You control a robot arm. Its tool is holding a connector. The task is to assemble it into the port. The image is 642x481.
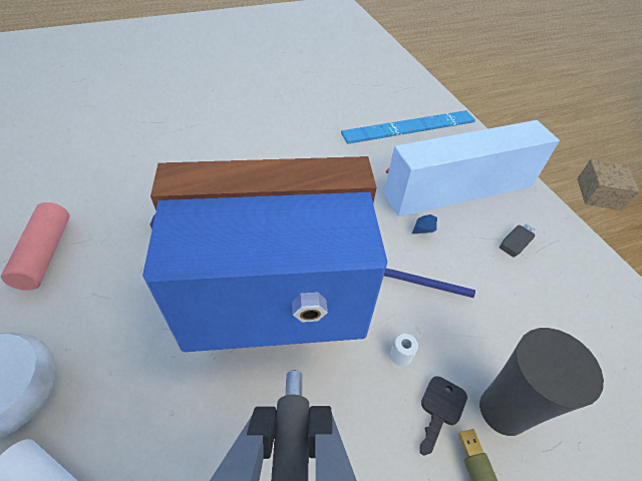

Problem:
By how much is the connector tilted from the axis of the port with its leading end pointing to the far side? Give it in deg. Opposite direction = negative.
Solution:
14

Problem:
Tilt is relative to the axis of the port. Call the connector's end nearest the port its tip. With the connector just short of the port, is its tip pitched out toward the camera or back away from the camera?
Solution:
Back away from the camera

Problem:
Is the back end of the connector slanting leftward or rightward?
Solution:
It slants leftward.

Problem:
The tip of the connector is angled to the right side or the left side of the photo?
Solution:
It is angled to the right side.

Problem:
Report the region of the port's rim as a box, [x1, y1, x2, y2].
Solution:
[302, 310, 318, 318]

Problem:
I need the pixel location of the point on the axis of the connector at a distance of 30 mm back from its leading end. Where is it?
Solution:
(290, 466)

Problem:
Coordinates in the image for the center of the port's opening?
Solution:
(310, 314)

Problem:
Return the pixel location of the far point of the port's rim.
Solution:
(310, 318)

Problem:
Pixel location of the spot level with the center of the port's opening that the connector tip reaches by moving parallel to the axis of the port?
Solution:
(291, 316)

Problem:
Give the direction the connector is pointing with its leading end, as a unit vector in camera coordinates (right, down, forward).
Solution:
[-0.01, -0.61, 0.80]

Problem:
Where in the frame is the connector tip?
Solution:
(294, 373)

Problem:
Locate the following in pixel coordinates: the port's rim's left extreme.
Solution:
(302, 315)
